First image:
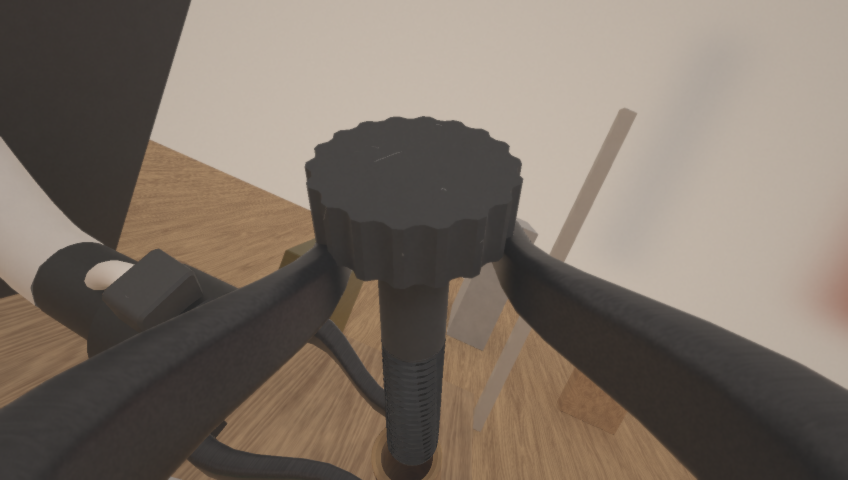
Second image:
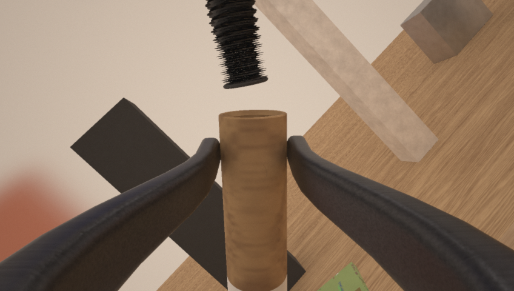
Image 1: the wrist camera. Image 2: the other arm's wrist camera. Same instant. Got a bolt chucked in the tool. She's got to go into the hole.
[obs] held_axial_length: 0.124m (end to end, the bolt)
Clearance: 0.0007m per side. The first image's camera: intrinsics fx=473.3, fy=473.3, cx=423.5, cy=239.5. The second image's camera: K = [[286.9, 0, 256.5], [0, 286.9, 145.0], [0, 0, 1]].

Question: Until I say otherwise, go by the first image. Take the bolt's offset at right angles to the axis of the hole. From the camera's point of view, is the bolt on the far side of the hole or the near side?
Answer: The far side
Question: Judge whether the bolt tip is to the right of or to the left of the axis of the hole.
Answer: Right
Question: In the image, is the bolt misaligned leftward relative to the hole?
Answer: No
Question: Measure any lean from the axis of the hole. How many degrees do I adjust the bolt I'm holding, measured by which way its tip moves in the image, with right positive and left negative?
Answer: 3°
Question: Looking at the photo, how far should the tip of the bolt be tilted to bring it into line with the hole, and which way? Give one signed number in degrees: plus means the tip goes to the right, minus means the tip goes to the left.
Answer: 3°
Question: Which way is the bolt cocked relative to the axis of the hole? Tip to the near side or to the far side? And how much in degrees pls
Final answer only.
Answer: 9° to the near side
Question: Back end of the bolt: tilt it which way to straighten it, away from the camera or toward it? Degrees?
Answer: Toward the camera, 9°
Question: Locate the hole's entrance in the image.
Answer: (406, 454)
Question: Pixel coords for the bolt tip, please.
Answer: (412, 441)
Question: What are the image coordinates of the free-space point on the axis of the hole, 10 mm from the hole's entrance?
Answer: (405, 446)
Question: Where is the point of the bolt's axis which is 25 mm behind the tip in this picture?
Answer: (412, 406)
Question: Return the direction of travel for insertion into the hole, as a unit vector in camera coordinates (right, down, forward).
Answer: [0.01, 0.65, 0.76]
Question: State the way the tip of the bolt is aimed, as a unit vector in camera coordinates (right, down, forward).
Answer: [-0.02, 0.77, 0.64]
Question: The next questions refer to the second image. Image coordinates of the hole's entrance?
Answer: (252, 113)
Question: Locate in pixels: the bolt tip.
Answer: (246, 84)
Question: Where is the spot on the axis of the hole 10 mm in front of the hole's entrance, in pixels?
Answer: (252, 89)
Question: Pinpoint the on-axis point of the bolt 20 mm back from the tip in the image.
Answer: (236, 34)
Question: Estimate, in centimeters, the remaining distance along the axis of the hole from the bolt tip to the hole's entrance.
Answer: 1.20 cm
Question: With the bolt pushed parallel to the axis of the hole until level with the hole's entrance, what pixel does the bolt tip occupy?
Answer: (246, 113)
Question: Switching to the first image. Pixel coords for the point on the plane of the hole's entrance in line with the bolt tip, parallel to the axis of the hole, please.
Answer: (413, 451)
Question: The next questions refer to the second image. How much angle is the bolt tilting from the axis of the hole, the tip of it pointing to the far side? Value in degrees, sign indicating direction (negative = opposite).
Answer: 3
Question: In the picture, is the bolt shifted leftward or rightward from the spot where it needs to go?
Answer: It's shifted leftward.
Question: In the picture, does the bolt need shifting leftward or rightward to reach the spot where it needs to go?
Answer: It needs shifting rightward.
